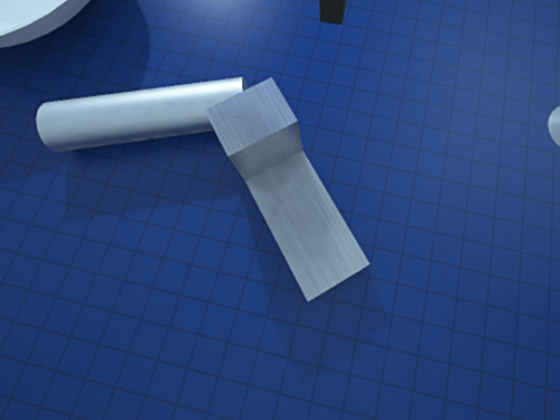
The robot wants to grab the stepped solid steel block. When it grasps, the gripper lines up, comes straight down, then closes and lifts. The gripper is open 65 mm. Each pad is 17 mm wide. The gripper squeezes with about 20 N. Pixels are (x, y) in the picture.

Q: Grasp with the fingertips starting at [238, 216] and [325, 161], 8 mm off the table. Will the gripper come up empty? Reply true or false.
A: false
